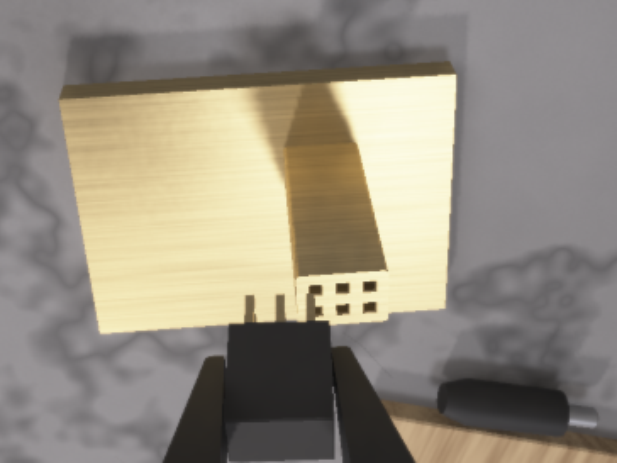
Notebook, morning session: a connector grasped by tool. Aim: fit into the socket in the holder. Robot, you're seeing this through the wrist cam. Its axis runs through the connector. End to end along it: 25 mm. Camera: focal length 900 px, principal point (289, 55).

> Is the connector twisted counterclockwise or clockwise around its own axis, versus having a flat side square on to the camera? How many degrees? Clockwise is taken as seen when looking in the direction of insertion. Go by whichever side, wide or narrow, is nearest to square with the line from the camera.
Counterclockwise, 3°
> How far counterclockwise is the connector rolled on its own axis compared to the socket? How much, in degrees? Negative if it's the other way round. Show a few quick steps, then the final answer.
Across its tip, its midline runs from (246, 307) to (315, 305)
Matched to the socket, that would run from (246, 307) to (315, 305)
So it's rolled about 0°
So: 0
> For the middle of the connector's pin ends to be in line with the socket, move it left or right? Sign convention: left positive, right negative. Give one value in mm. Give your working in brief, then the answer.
Tip at (280, 306), socket at (342, 299)
Gap along the axis ≈ 11.6 mm
Pushed straight in, it lands at (277, 262)
Its miss has a component of 60.4 px left
Scale that way ≈ 5.41 px/mm
Offset = 60.4 / 5.41 = 11.2 mm
So: -11.2
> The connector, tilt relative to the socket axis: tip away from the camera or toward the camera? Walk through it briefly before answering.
If it were straight, the connector would be seen about 42° from end-on
It's seen about 52° from end-on
Its tail end leans 52 - 42 = 10° away from the camera, so its tip points toward the camera
So: Toward
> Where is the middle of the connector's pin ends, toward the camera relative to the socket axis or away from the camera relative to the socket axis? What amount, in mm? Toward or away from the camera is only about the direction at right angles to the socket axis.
Toward, 10.5 mm
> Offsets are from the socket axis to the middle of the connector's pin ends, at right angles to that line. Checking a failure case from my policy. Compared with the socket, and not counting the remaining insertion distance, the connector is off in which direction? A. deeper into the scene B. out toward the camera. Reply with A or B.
B
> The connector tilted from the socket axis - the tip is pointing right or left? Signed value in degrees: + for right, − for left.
4
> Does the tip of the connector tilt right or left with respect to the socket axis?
Right
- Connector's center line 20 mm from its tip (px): (280, 413)
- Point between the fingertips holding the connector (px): (278, 360)
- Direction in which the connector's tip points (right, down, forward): [0.00, -0.59, 0.81]
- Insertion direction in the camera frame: [-0.06, -0.45, 0.89]
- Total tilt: 10°
